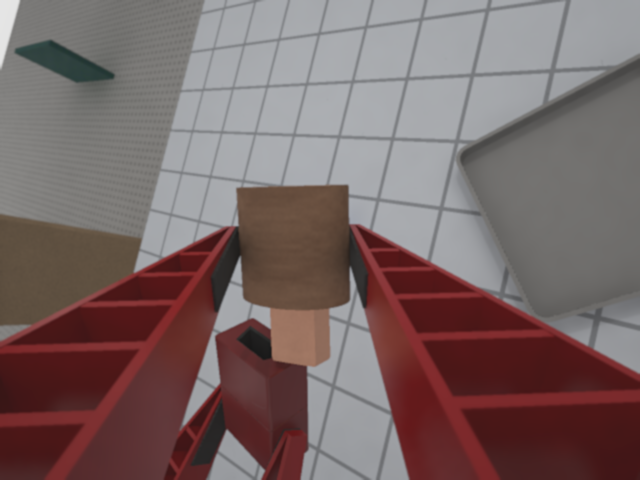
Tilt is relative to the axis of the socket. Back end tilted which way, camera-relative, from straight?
Away from the camera.
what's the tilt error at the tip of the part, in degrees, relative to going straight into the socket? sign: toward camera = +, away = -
+12°
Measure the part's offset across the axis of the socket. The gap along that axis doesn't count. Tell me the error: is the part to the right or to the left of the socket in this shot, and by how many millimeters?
To the right, 11.5 millimeters
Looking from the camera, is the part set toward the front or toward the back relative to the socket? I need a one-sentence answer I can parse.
It is set toward the front.
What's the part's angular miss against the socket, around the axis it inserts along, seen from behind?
24 degrees counterclockwise
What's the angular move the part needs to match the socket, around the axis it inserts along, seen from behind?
24 degrees clockwise
